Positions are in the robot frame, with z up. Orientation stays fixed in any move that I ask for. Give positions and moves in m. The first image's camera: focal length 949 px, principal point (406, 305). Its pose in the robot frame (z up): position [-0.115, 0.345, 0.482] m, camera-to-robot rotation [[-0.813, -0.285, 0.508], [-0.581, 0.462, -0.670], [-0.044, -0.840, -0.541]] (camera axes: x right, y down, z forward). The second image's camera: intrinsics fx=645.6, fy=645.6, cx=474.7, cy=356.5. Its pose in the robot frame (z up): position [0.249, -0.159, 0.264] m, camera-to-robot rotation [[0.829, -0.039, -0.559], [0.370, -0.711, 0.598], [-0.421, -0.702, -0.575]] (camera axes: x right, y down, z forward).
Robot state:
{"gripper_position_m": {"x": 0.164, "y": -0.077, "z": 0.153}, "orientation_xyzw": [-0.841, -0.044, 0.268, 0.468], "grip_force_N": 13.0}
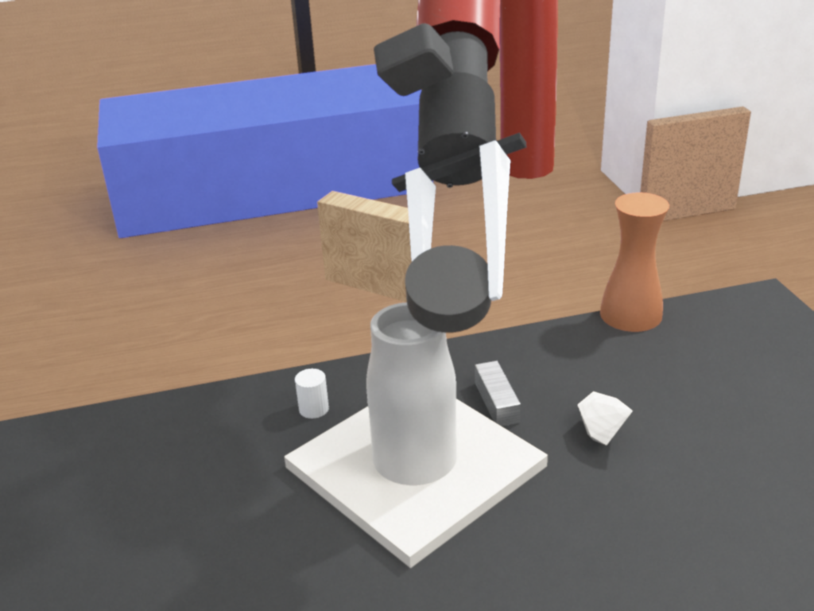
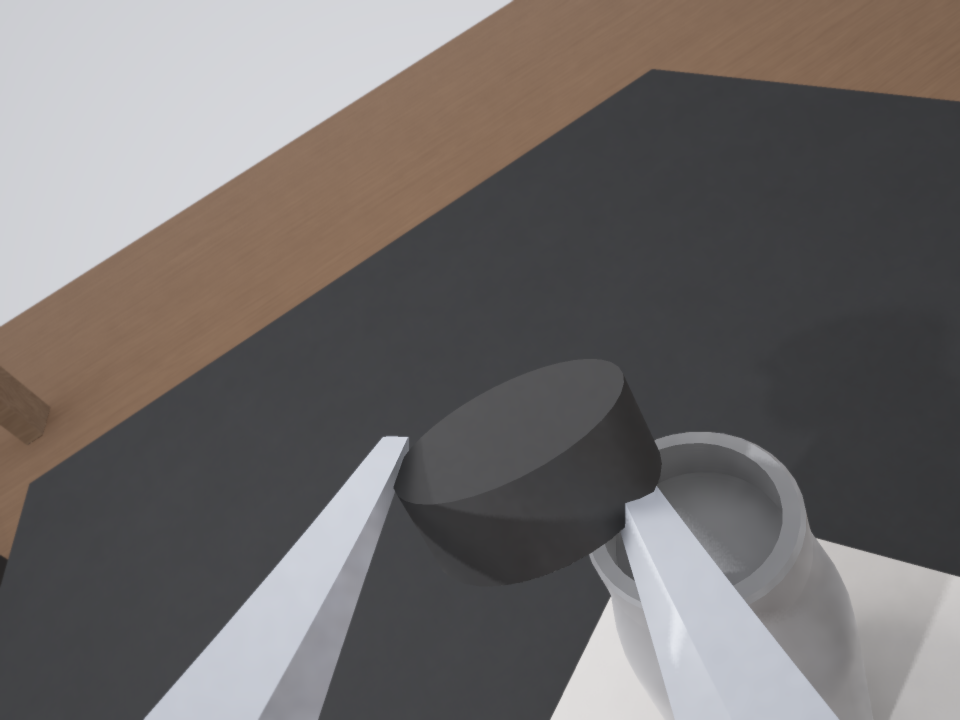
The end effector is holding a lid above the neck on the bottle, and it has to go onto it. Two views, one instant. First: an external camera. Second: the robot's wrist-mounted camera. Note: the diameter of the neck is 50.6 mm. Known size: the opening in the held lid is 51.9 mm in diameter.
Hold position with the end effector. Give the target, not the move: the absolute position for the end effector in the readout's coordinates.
{"x": 0.164, "y": -0.077, "z": 0.153}
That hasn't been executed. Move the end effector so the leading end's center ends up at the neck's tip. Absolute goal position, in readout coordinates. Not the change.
{"x": 0.189, "y": -0.064, "z": 0.133}
